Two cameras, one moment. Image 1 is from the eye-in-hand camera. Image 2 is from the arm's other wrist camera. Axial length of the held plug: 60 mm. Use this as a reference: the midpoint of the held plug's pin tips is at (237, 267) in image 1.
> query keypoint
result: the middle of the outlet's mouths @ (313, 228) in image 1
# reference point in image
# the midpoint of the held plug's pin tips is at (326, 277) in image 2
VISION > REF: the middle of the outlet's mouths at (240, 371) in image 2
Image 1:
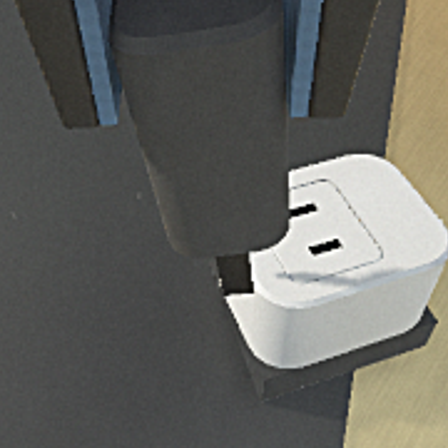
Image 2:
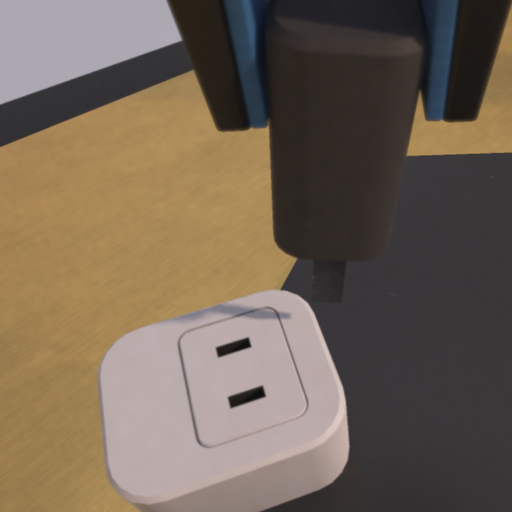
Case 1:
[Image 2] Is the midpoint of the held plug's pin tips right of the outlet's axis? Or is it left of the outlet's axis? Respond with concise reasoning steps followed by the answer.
Leading end at (326, 277), outlet at (240, 371)
Gap along the axis ≈ 8.4 mm
Pushed straight in, it lands at (329, 299)
Its miss has a component of 102.8 px right
Scale that way ≈ 4.49 px/mm
Offset = 102.8 / 4.49 = 22.9 mm
=> Right

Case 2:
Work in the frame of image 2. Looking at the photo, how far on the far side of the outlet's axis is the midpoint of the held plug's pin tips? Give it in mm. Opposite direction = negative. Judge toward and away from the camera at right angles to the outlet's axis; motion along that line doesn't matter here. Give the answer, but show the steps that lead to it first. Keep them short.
Image 2: leading end at (326, 277), outlet at (240, 371)
Image 1: leading end at (237, 267), outlet at (313, 228)
Let g be the gap along the axis, d the offset away from image 2's camera, and s the offset to the right in image 2
s ≈ 22.9 mm
In image 2 it looks 11.5 mm out along the axis: 0.51 g + 0.85 d - 0.16 s = 11.5
In image 1 it looks -10.3 mm out along the axis: 0.69 g - 0.64 d - 0.34 s = -10.3
Solving: g = 8.3 mm, d = 12.9 mm
=> +12.9

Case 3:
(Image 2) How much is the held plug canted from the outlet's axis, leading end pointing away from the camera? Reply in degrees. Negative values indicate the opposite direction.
0

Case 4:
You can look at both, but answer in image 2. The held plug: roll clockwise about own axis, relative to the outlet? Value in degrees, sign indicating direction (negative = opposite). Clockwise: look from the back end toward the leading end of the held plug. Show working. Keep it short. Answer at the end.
Across its leading end, its midline runs from (312, 277) to (341, 278)
Matched to the outlet, that would run from (313, 280) to (340, 274)
So it's rolled about 19° clockwise
=> +19

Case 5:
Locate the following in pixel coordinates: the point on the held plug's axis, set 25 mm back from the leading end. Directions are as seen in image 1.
(223, 181)

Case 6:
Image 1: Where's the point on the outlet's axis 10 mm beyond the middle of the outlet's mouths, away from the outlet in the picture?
(318, 197)

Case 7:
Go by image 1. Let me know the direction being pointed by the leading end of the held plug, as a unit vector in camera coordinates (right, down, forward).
[0.15, 0.56, 0.82]

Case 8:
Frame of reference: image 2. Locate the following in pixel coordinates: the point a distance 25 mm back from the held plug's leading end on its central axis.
(333, 192)

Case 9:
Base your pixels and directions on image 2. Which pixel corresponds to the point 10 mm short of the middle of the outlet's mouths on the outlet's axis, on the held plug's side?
(230, 347)

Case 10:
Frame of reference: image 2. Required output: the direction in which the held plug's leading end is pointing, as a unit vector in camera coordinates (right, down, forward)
[-0.07, 0.62, 0.78]

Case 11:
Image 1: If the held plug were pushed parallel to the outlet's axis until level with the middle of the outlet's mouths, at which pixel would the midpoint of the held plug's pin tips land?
(236, 291)

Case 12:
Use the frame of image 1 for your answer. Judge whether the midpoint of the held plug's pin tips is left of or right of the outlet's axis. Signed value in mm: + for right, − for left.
-15.8

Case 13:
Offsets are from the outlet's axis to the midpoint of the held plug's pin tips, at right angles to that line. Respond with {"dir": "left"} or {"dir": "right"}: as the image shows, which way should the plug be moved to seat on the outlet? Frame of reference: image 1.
{"dir": "right"}
